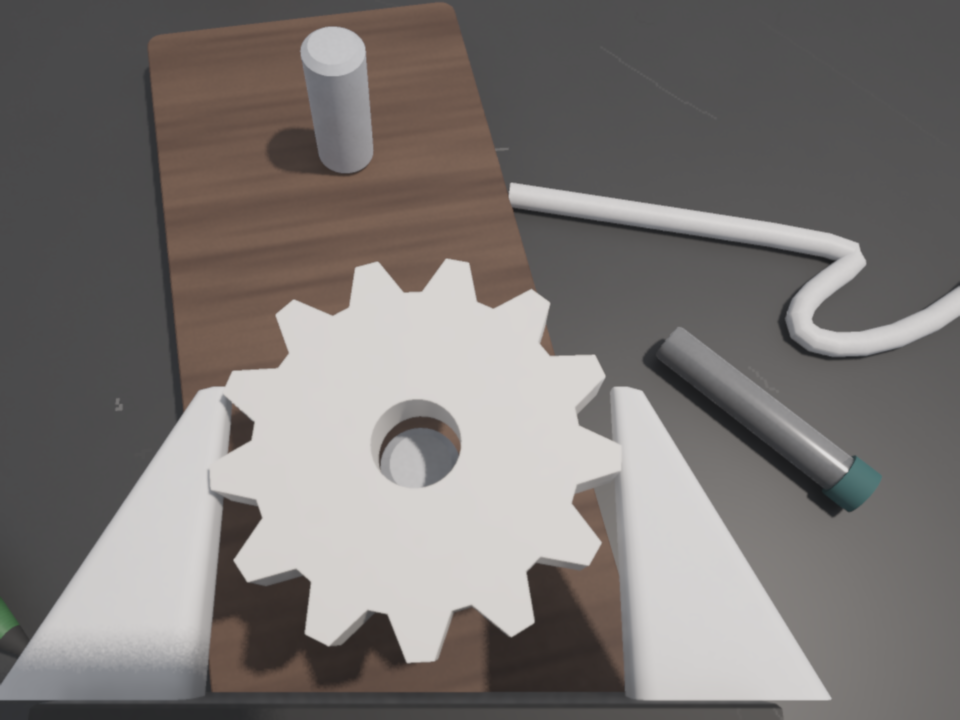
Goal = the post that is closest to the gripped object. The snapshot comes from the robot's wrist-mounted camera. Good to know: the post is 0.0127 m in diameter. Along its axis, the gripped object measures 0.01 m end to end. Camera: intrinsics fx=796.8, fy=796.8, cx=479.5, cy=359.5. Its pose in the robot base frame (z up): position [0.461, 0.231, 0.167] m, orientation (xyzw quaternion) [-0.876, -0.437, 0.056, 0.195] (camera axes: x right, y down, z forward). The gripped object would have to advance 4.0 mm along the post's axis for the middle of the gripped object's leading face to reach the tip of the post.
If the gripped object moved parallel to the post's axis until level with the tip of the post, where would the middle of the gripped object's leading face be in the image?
[420, 464]
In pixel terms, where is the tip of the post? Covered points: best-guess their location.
[420, 463]
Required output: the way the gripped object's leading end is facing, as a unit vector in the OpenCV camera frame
[0.00, 0.33, 0.95]
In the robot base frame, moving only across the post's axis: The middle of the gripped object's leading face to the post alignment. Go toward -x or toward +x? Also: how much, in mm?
0.1 mm -x
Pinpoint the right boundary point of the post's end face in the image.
[451, 463]
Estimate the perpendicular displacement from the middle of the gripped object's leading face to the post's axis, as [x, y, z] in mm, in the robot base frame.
[-0.1, 0.1, 0.0]
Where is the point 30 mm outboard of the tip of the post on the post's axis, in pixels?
[421, 397]
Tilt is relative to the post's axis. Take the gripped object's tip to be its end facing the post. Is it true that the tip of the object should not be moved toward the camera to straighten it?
No
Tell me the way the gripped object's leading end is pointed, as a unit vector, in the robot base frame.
[-0.01, 0.10, -1.00]
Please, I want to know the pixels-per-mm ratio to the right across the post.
6.4
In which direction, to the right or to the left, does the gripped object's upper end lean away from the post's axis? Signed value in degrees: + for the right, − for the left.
-4
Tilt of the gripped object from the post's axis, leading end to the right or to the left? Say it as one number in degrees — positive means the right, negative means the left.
4
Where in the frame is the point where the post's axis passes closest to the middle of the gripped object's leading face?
[420, 456]
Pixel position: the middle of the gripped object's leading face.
[420, 457]
